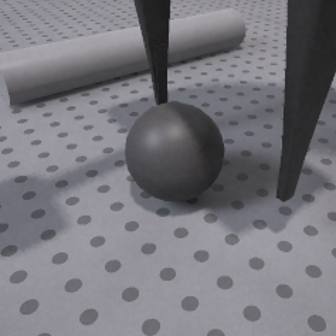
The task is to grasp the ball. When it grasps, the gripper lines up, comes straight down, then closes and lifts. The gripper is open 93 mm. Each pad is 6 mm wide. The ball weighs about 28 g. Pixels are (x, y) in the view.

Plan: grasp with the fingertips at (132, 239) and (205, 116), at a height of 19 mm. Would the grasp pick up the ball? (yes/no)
yes
